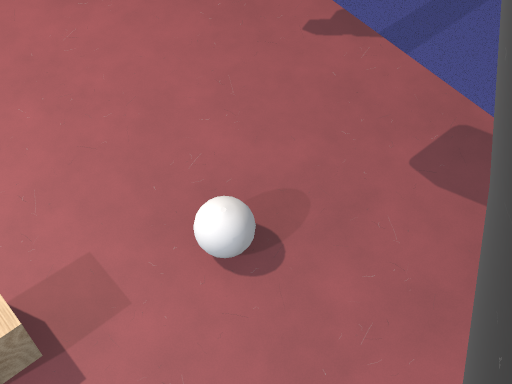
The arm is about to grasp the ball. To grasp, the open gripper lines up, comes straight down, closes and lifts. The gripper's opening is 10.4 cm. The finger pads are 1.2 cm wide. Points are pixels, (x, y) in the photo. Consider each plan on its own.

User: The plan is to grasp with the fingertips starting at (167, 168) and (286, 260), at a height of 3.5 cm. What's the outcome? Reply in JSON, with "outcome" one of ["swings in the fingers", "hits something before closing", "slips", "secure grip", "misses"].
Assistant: {"outcome": "slips"}

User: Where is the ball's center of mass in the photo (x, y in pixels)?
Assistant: (224, 226)

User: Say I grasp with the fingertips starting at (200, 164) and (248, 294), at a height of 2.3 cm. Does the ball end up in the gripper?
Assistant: Yes

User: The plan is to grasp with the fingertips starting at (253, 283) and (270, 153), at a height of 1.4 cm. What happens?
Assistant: A finger catches its edge, and pushes it aside.
